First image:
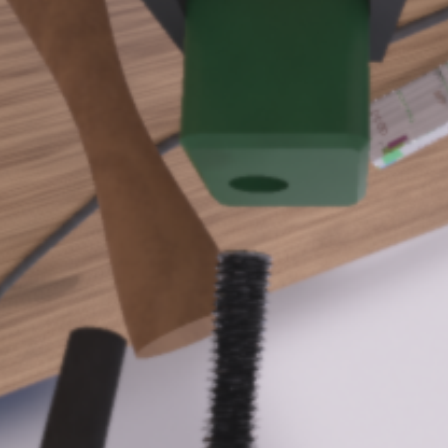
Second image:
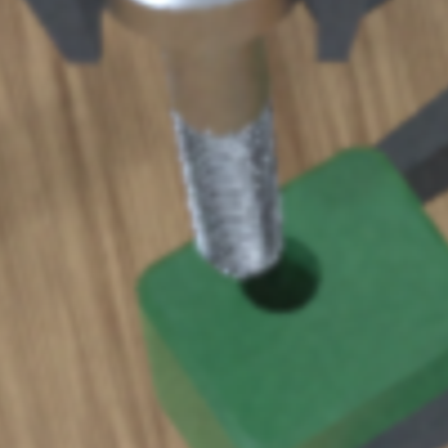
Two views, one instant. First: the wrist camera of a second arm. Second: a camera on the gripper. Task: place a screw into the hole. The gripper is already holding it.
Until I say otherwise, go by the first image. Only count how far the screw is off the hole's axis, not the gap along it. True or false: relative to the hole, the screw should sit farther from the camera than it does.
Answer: False
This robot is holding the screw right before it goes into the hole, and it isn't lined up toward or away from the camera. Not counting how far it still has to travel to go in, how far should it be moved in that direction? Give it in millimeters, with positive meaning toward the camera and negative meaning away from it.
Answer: +5.0 mm
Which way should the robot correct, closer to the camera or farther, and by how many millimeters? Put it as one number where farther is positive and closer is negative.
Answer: -5.0 mm
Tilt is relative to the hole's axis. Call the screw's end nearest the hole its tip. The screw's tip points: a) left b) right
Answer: b
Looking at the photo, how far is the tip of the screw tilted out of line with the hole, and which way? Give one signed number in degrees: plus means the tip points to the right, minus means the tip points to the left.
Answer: 3°
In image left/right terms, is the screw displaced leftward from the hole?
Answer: Yes
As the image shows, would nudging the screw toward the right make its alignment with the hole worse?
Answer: No
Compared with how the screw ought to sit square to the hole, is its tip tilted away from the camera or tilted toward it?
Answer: Toward it
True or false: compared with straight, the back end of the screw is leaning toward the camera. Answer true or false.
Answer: false
